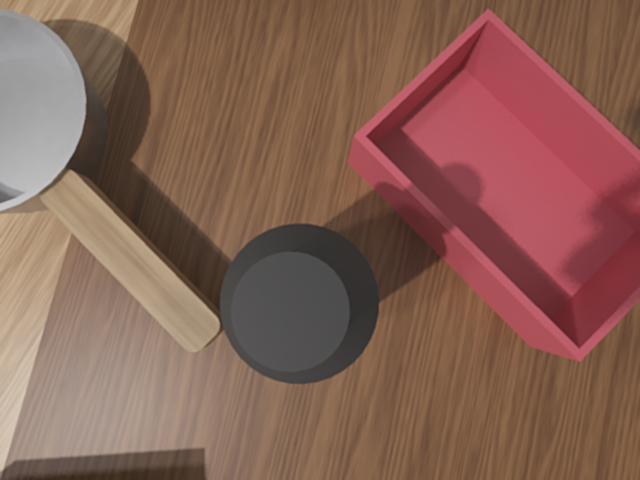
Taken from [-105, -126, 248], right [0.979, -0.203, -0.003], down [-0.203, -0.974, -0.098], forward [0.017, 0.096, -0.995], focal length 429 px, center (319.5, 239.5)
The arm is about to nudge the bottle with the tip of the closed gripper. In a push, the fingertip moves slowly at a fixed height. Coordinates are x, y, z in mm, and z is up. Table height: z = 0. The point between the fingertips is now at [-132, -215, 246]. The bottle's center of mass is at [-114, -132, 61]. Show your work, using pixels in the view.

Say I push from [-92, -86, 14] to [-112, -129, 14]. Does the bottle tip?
Center of mass: [304, 297]
Path: [329, 205] to [309, 289]
The push is 14 mm up, and the edge of the base is 27 mm past the center of mass.
Tipping takes table friction over about 1.9, and most tables have less.
Answer: No
